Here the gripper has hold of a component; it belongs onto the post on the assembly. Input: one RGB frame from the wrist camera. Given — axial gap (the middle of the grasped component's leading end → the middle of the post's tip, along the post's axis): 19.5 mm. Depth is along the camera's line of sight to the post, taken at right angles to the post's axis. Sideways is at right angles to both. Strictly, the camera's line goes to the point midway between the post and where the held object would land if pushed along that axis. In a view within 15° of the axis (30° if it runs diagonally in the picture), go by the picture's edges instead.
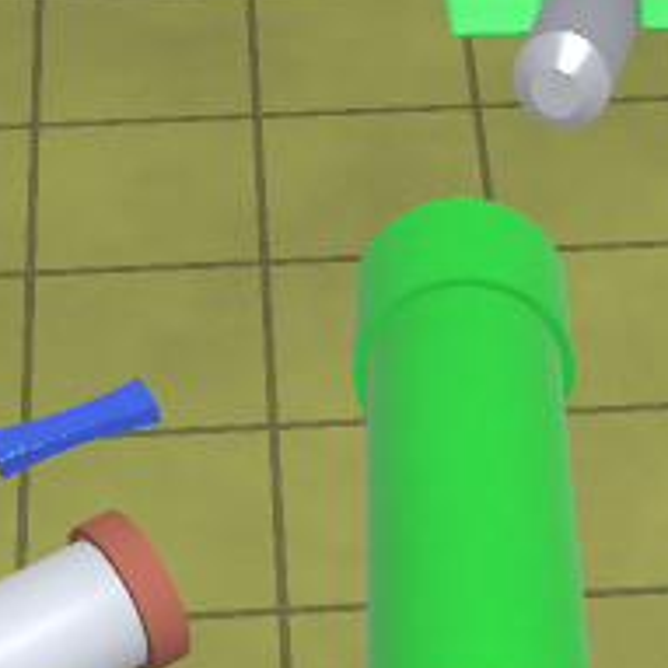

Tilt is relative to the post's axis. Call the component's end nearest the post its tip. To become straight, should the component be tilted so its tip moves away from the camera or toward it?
It should be tilted so its tip moves toward the camera.
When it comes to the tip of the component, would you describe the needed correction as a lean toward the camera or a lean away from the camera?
Toward
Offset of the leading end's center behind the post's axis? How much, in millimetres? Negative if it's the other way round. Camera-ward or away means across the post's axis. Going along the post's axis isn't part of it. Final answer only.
3.7
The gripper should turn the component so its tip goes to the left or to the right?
So the tip goes to the right.
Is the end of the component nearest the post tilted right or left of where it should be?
left
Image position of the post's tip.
(555, 93)
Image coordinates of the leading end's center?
(460, 292)
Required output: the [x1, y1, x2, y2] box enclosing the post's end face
[530, 67, 581, 118]
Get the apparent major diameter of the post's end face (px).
53 px
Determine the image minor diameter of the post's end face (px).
48 px
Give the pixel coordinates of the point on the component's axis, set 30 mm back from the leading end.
(474, 598)
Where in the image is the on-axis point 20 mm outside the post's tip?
(484, 255)
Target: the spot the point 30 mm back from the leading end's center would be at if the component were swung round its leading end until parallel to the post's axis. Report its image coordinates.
(326, 594)
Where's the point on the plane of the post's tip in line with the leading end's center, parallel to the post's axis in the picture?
(530, 134)
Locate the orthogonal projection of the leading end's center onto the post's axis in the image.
(486, 251)
